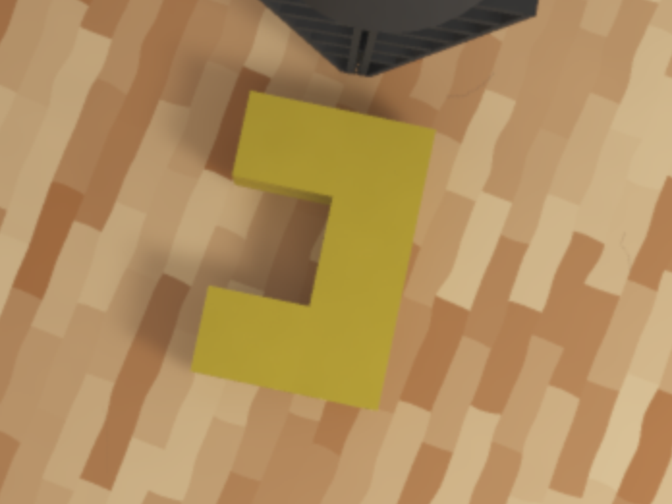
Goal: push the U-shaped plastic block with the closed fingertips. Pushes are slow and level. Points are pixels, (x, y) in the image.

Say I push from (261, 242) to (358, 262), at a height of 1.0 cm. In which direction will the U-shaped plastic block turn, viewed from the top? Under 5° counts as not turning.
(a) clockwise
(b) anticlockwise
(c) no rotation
c
